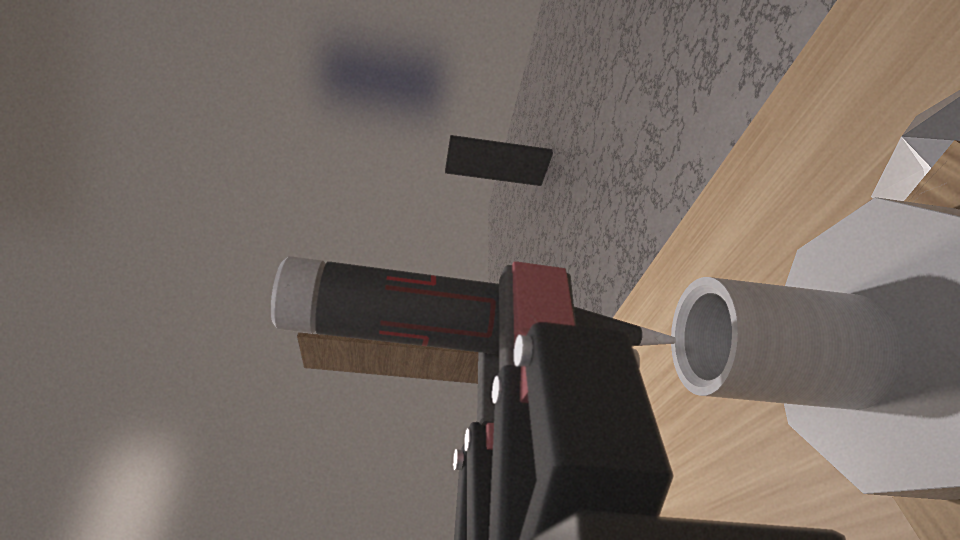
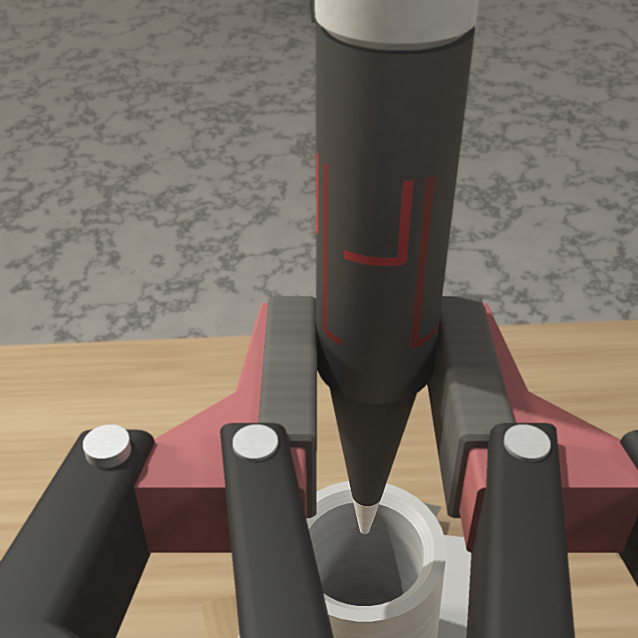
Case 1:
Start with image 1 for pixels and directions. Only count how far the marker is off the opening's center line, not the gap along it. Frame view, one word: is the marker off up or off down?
down
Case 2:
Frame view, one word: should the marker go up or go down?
up
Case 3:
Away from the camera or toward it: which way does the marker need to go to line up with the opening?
away
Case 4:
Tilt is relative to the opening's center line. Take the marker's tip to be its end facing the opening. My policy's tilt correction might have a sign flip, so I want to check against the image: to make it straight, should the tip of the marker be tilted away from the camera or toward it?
The tip should be tilted toward the camera.
